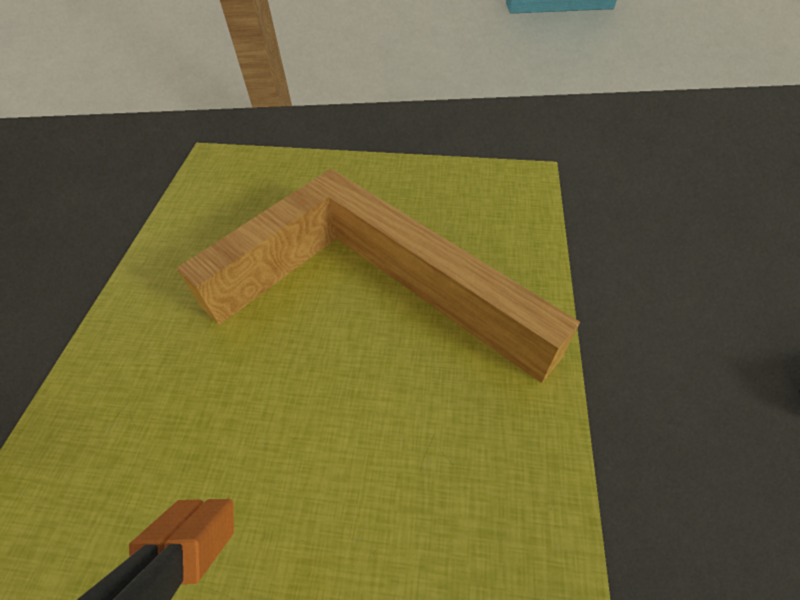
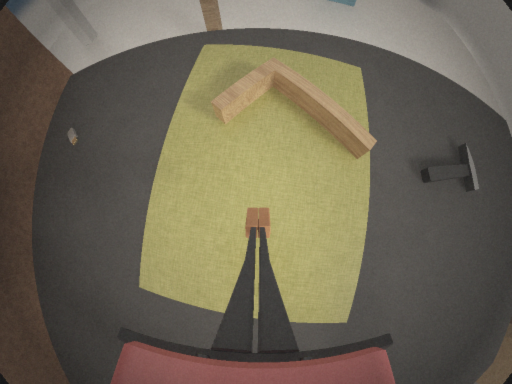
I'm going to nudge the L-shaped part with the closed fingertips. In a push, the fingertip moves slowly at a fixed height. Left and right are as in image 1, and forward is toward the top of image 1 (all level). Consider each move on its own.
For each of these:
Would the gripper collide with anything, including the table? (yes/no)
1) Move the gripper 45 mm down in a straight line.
no
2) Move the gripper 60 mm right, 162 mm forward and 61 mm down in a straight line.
yes
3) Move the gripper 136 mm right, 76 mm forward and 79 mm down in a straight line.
yes
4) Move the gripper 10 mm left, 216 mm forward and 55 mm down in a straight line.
yes
